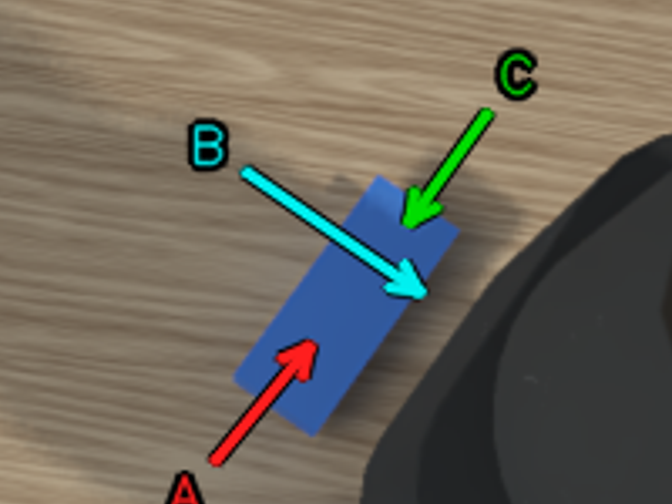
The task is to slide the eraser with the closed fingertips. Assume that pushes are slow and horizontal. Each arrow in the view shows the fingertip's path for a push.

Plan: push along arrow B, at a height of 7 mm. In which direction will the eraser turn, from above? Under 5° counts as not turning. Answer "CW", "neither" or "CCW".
CW
